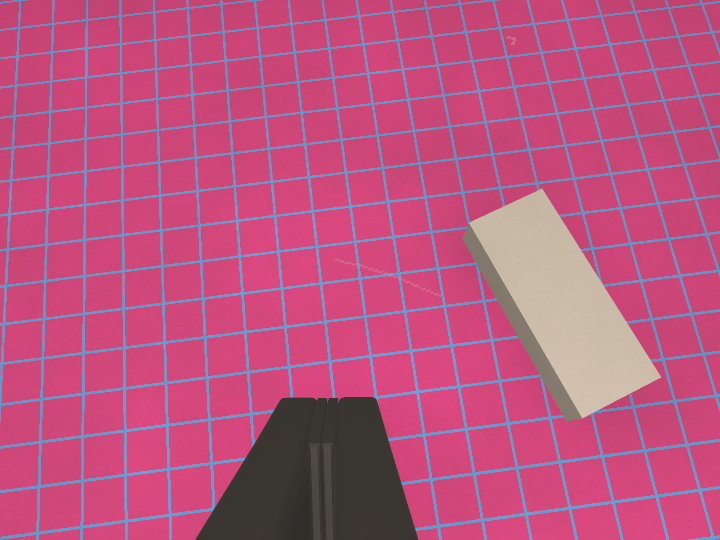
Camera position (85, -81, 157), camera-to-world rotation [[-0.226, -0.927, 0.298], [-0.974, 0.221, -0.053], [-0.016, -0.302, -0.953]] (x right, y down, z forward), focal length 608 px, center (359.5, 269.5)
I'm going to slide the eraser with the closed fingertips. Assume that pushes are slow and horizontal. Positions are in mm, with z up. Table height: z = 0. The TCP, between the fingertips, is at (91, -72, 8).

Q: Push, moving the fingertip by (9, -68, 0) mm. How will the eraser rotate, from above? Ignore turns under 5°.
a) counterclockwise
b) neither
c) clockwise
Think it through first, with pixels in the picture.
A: The push goes from (329, 444) to (592, 343).
In the picture, it goes mostly right.
The center of mass is at (554, 302).
The push's line passes below the center of mass.
Pushing right, below the center of mass, turns it counterclockwise.
Answer: a
